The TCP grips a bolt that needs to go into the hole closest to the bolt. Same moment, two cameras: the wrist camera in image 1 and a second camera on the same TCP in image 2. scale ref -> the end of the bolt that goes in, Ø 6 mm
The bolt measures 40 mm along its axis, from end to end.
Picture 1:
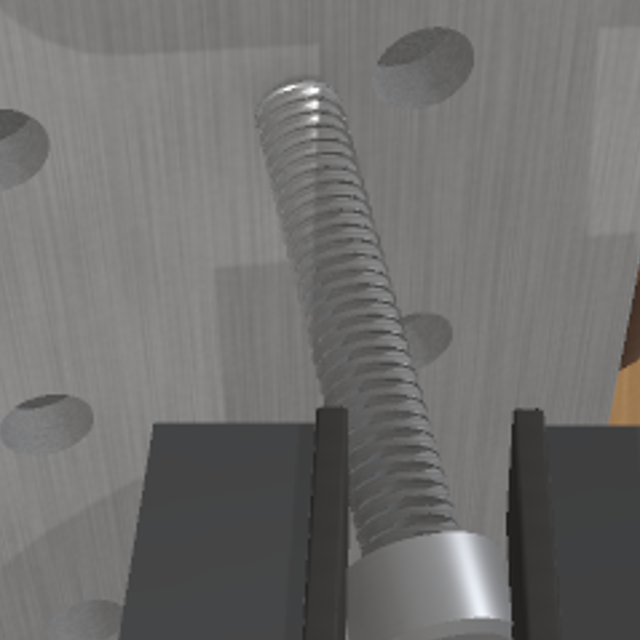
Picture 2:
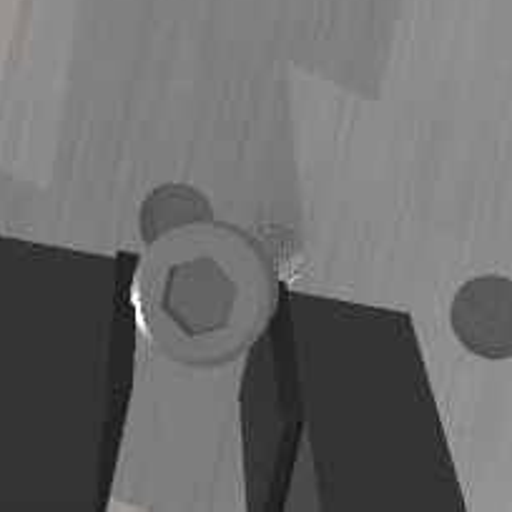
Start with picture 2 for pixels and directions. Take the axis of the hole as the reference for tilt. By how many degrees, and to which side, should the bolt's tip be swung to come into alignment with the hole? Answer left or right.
6 degrees, right
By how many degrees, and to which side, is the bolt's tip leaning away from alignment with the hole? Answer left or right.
6 degrees, left
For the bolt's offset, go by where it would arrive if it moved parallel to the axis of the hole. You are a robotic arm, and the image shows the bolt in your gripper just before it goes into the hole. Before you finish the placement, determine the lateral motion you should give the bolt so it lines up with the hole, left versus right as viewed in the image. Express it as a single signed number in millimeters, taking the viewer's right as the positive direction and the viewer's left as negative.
-9.0 mm
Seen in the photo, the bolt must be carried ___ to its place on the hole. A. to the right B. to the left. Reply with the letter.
B
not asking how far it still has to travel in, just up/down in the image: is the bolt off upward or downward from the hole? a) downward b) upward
a
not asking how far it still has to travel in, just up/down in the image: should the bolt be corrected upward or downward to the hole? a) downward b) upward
b
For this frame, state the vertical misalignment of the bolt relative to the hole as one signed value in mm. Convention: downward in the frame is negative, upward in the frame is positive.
-2.2 mm
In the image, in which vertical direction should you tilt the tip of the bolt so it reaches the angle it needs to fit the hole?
Up
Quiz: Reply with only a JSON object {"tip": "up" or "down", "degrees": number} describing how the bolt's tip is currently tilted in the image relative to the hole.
{"tip": "down", "degrees": 8}
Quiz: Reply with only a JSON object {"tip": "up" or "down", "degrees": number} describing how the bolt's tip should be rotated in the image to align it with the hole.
{"tip": "up", "degrees": 8}
